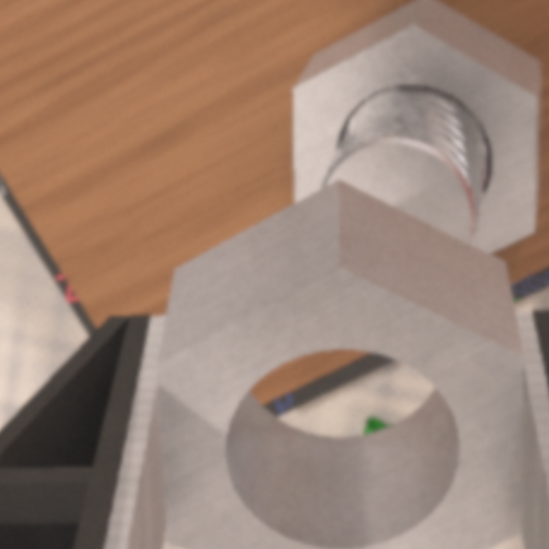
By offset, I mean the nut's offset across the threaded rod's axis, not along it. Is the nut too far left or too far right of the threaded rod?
left

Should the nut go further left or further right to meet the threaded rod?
right

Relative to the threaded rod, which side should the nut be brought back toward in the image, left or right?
Right

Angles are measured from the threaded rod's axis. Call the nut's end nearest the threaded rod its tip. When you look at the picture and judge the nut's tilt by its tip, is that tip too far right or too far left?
The tip is too far left.

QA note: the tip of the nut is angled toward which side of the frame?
Left

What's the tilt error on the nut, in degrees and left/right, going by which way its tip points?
10° left

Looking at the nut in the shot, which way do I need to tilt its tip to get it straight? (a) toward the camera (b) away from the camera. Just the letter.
b
